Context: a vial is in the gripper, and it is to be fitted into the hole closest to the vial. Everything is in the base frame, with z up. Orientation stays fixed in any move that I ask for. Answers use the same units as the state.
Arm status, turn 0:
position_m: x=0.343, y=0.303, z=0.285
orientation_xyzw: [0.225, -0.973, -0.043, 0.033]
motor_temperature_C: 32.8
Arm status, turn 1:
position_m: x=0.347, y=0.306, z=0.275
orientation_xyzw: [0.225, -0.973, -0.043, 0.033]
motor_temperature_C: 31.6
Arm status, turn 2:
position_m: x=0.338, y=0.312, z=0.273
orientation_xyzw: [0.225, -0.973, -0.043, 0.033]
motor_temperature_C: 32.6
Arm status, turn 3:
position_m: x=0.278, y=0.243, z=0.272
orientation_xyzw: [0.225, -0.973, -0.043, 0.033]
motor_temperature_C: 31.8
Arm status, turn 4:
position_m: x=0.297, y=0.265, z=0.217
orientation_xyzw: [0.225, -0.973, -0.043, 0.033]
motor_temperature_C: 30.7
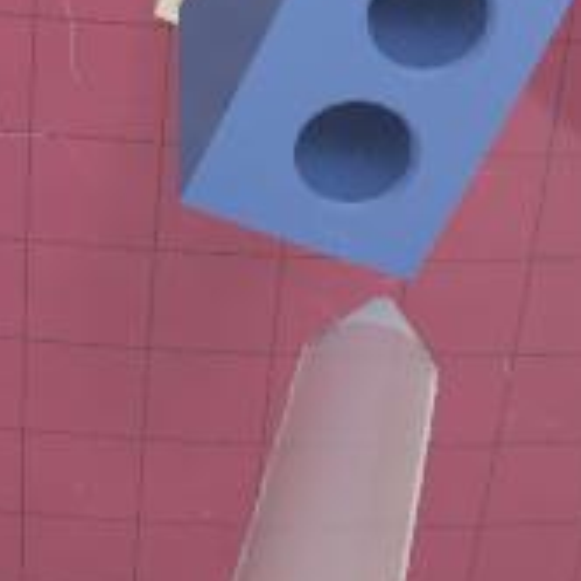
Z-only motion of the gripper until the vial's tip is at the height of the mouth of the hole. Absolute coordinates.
x=0.297, y=0.265, z=0.172
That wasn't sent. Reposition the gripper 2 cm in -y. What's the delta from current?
x=0.000, y=-0.020, z=0.000
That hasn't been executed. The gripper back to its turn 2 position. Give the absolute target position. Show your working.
Now at x=0.297, y=0.265, z=0.217
Move by x=0.041, y=0.047, z=0.056
x: 0.297 + 0.041 = 0.338
y: 0.265 + 0.047 = 0.312
z: 0.217 + 0.056 = 0.273
Answer: x=0.338, y=0.312, z=0.273
